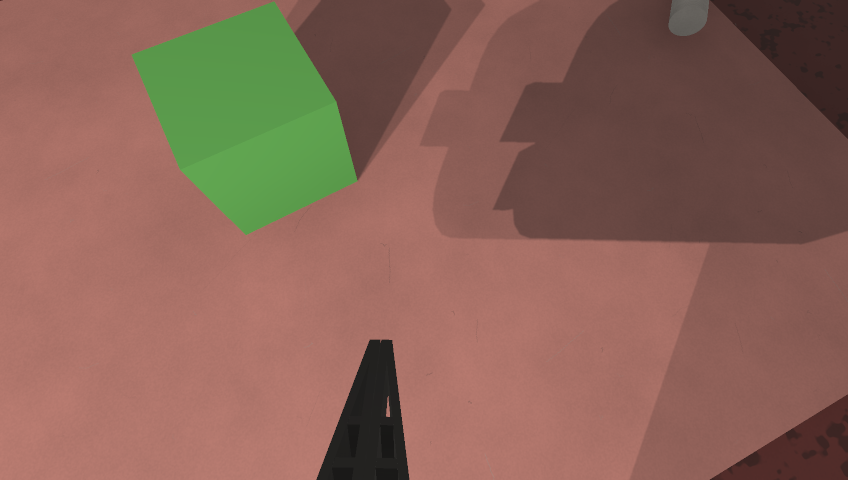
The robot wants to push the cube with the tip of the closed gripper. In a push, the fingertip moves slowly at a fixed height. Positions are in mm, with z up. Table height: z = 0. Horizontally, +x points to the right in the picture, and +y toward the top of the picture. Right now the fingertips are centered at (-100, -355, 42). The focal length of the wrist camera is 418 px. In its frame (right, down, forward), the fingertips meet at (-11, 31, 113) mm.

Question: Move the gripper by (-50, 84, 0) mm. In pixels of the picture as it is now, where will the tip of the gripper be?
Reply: (246, 102)

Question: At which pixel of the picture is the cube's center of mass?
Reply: (259, 126)

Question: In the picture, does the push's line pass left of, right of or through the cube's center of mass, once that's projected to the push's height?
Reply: Through it

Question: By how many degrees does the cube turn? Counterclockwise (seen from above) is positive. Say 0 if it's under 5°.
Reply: 0

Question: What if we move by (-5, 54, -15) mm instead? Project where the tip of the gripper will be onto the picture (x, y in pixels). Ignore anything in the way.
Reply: (377, 202)

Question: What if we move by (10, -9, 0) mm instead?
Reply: (419, 390)

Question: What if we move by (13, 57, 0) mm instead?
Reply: (427, 172)
